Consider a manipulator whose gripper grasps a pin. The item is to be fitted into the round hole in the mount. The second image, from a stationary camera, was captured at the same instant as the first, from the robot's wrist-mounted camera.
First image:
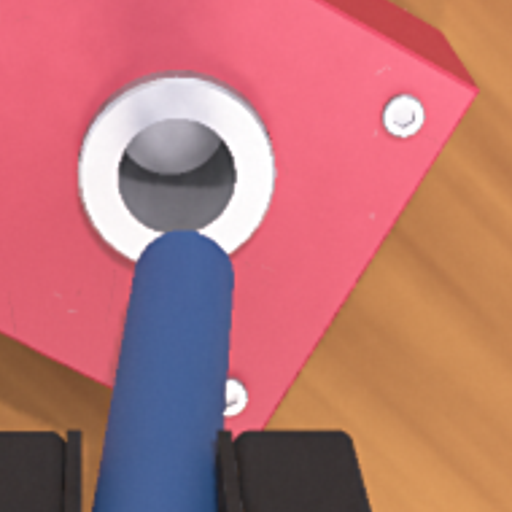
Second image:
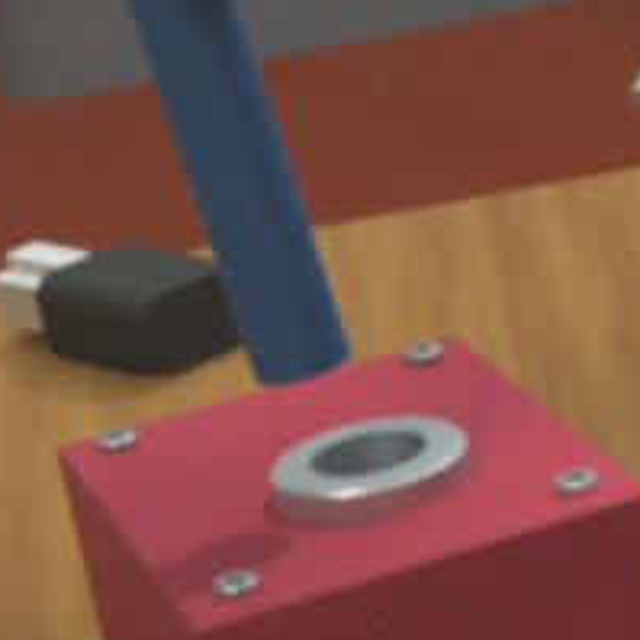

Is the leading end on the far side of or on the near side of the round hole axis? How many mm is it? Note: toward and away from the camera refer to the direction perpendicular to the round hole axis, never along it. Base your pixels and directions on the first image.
Far side, 6 mm

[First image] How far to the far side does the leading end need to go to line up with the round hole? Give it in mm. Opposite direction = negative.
-6

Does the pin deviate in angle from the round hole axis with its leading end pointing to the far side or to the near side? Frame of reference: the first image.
Near side

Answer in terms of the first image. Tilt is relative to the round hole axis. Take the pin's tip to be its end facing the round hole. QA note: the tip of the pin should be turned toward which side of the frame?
Left
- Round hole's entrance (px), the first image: (176, 177)
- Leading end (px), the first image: (183, 277)
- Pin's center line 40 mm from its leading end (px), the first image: (158, 485)
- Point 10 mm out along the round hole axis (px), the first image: (180, 209)
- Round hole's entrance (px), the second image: (368, 453)
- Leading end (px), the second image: (303, 366)
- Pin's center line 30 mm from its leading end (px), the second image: (205, 70)
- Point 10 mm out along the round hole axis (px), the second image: (348, 358)
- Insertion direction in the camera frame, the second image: [0.13, 0.92, 0.36]
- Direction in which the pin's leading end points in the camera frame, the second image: [0.23, 0.90, 0.36]
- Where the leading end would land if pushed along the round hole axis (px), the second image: (327, 477)
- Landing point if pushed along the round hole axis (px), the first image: (179, 237)

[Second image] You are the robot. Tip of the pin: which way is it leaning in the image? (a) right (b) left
a

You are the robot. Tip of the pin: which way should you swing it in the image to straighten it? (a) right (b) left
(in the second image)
b
